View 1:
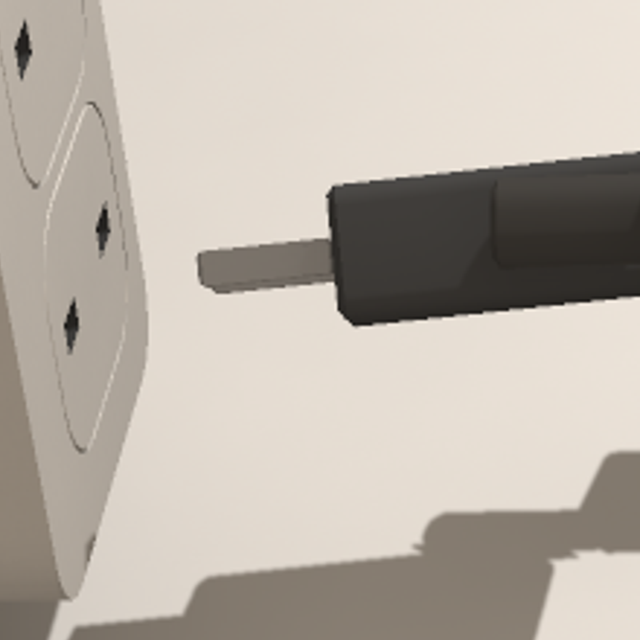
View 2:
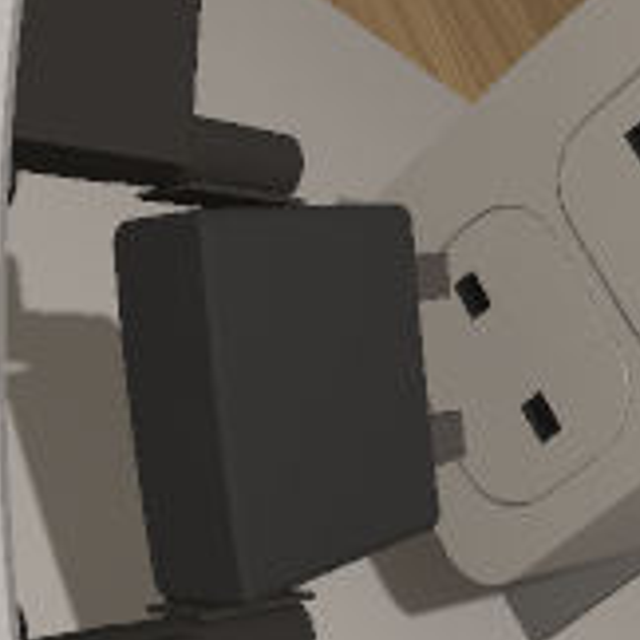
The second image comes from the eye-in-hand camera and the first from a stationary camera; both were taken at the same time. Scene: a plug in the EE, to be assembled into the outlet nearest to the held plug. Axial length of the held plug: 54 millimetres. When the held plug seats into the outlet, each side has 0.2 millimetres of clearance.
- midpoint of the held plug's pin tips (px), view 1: [205, 274]
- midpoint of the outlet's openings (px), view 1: [87, 276]
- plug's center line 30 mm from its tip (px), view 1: [455, 247]
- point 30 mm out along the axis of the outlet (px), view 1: [334, 269]
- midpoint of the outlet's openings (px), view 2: [505, 355]
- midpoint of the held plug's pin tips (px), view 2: [446, 354]
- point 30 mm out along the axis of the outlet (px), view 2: [373, 352]
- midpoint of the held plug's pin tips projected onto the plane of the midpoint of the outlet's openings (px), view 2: [505, 356]
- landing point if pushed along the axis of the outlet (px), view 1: [87, 277]
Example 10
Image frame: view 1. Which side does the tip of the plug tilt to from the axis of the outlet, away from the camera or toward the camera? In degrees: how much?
toward, 8 degrees
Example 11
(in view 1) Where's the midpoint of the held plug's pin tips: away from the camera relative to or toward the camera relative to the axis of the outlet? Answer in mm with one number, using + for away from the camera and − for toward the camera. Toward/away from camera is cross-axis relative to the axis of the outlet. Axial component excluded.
0.1
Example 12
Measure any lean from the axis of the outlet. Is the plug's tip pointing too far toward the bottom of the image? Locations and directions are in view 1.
Yes
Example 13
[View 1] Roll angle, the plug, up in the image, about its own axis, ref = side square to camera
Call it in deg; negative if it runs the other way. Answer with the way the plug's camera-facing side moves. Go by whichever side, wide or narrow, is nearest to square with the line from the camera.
3
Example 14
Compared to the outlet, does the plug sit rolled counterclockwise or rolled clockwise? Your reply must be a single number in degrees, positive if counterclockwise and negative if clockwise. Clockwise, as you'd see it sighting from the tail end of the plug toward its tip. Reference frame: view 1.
-33
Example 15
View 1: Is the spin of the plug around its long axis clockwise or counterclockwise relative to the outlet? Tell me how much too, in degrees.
clockwise, 33 degrees
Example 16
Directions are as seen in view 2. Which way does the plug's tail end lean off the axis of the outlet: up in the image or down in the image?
down
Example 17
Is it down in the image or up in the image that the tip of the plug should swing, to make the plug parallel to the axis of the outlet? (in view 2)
down
